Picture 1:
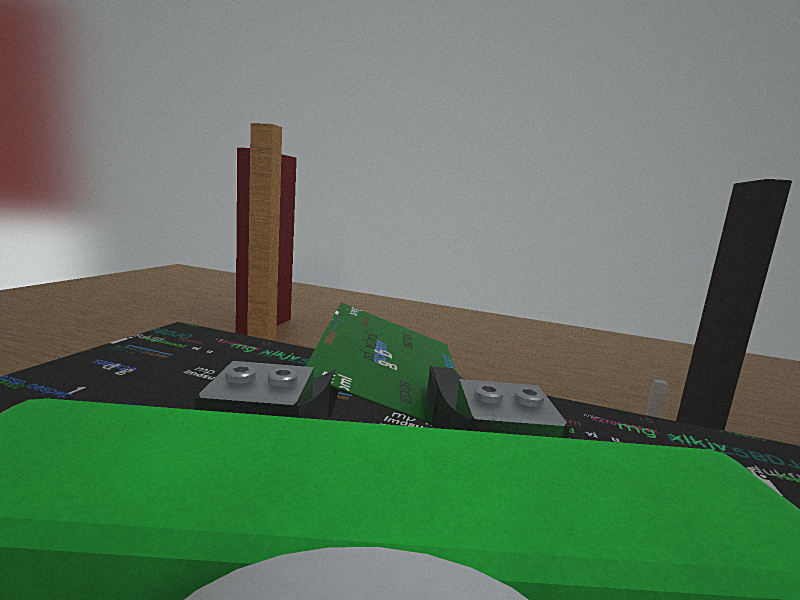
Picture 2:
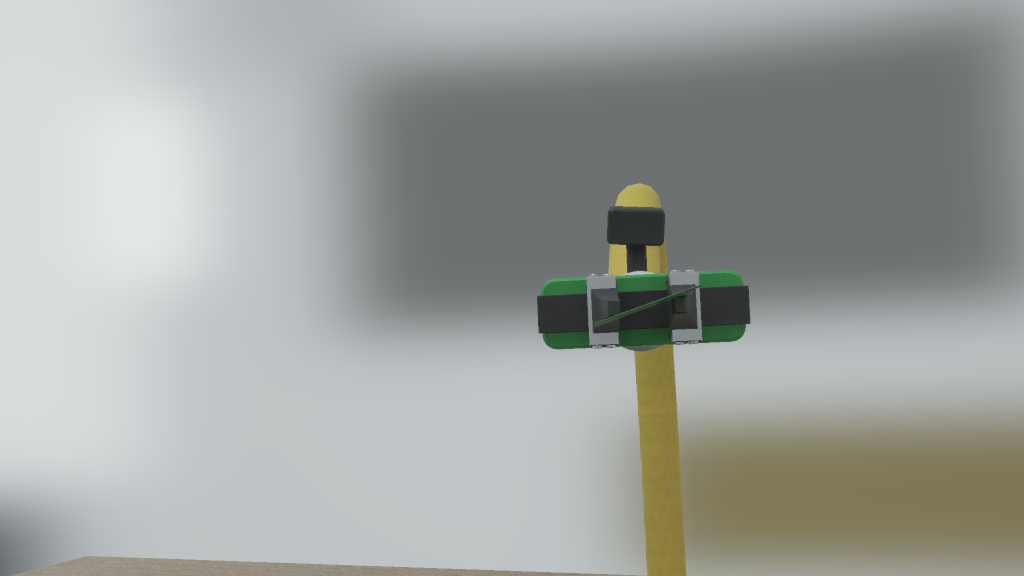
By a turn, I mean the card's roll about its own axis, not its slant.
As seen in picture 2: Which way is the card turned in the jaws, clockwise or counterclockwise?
Counterclockwise

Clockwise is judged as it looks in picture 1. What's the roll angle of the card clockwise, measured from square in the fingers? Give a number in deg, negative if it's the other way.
17

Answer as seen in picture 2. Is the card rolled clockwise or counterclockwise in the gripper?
Counterclockwise

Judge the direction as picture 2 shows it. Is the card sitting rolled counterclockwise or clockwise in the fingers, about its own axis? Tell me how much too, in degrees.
Counterclockwise, 17 degrees
